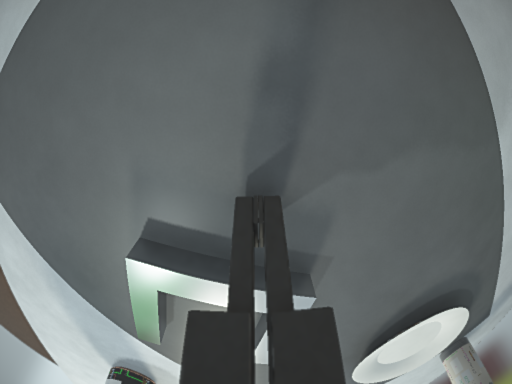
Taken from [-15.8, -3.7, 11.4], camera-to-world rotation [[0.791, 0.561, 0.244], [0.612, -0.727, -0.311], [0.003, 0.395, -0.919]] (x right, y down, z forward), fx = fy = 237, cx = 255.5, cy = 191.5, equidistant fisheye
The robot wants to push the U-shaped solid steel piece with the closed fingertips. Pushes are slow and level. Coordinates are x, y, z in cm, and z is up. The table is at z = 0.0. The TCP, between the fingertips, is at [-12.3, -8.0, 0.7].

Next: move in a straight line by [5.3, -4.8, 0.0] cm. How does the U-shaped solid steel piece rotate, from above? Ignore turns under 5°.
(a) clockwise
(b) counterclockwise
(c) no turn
a

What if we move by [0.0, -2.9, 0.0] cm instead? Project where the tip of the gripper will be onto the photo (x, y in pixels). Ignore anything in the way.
[226, 243]

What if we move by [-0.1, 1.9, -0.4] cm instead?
[280, 177]

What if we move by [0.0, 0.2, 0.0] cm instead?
[260, 204]
